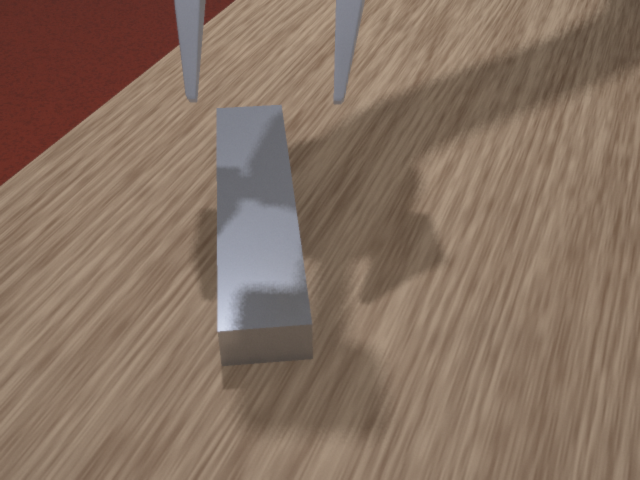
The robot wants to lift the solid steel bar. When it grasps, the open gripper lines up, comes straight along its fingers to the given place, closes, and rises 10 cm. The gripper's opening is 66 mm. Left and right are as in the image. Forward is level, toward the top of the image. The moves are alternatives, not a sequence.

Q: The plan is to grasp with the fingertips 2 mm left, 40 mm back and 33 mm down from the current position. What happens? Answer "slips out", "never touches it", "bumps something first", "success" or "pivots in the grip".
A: never touches it

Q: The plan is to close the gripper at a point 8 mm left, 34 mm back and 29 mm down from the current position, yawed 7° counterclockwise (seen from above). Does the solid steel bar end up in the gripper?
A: No

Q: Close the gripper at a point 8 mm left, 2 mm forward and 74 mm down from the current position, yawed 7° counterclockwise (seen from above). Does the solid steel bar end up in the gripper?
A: Yes

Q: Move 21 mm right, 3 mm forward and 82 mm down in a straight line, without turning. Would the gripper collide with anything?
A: Yes

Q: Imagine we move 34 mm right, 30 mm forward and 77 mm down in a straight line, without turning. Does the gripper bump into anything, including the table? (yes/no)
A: yes

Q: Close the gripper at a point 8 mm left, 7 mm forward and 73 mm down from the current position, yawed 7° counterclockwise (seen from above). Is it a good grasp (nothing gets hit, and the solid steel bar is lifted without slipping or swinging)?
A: Yes.

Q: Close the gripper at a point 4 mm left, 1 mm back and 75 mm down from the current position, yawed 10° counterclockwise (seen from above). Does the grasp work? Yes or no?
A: Yes
